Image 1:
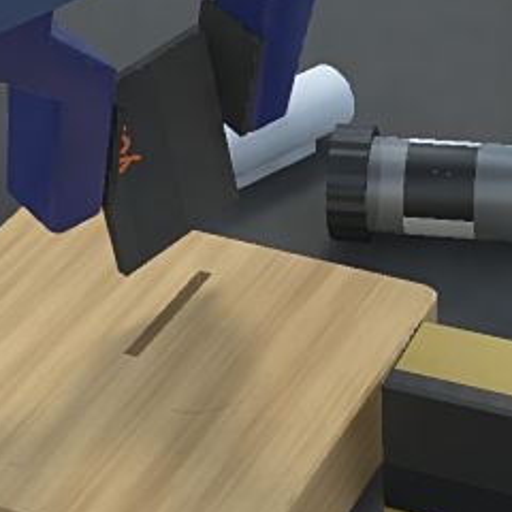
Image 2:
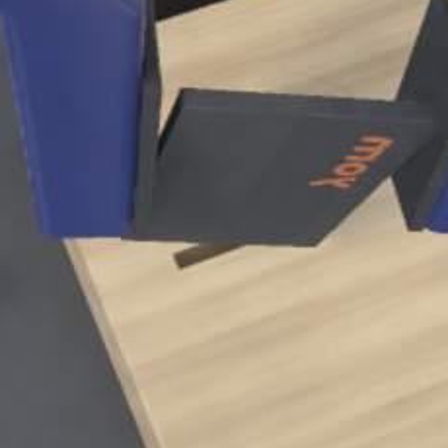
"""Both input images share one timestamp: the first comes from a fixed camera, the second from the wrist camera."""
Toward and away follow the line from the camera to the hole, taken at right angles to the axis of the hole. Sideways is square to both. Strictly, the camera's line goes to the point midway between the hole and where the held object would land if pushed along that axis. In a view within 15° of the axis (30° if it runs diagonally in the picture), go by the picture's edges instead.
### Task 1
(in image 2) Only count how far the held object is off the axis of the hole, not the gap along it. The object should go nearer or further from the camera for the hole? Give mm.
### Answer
Further, 7 mm.
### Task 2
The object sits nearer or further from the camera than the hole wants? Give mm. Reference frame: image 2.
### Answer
Nearer, 7 mm.
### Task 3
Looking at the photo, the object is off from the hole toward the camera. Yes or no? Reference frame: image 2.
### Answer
Yes
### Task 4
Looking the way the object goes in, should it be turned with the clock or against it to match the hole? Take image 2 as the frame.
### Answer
Against it
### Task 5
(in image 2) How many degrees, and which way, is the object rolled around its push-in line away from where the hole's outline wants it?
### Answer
20° clockwise.
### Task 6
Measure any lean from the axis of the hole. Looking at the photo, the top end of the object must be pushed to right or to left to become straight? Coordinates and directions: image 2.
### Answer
left
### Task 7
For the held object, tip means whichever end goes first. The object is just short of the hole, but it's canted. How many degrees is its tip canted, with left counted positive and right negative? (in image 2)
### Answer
+8°
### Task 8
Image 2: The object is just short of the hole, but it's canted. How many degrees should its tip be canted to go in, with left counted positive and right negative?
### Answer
-8°
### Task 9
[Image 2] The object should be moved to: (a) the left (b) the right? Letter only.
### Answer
b
